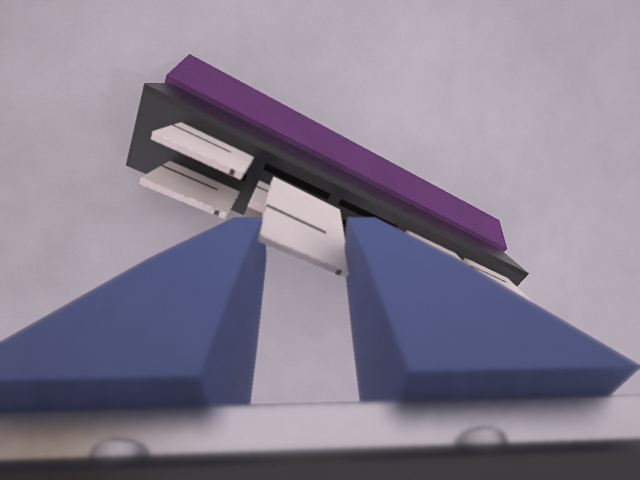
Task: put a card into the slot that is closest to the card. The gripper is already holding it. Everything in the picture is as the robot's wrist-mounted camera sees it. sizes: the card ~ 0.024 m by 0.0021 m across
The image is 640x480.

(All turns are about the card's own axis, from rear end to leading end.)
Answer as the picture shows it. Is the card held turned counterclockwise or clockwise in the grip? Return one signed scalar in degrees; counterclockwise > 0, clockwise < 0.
-28
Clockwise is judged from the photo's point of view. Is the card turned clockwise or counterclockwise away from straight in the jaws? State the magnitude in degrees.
Clockwise, 28°
